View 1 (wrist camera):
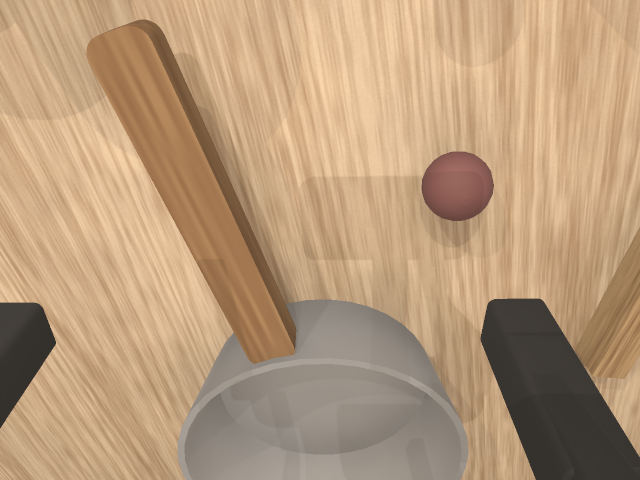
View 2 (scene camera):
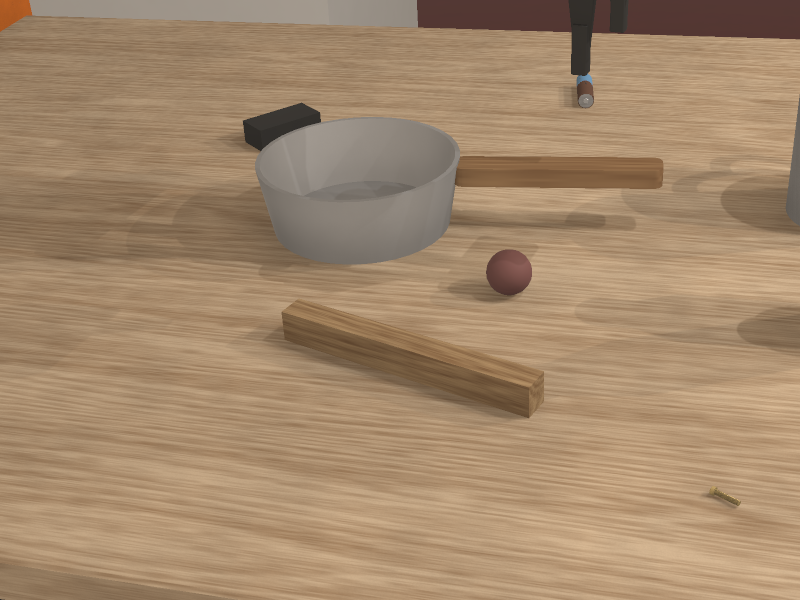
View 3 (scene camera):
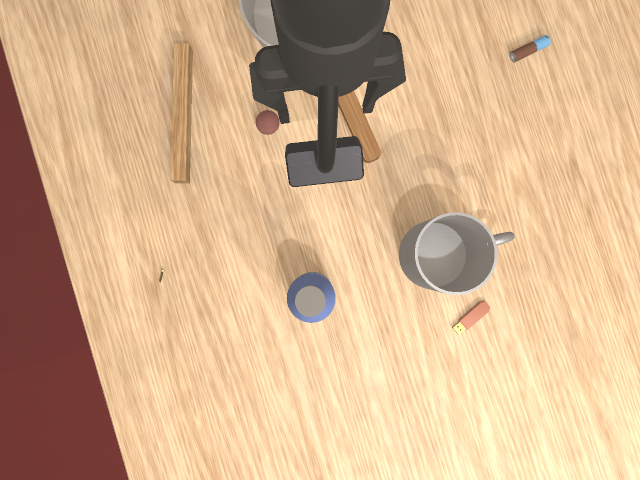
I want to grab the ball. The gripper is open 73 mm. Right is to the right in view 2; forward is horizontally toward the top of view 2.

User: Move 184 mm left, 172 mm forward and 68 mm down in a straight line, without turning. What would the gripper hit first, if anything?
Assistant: Nothing
